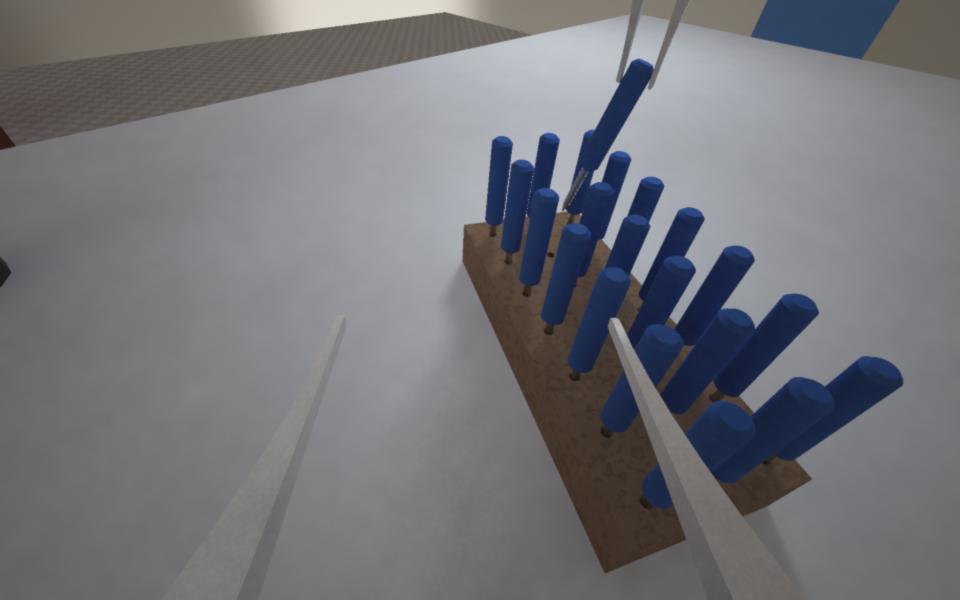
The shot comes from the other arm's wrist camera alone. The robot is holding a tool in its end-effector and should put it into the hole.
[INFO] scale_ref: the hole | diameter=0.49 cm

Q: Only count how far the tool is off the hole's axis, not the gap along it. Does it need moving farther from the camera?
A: No.
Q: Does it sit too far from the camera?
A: Yes.
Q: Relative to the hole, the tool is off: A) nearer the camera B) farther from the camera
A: B
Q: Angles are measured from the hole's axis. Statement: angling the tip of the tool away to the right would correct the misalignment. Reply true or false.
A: true
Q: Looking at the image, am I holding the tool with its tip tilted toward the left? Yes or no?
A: Yes
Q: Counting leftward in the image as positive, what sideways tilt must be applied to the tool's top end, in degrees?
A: 14°
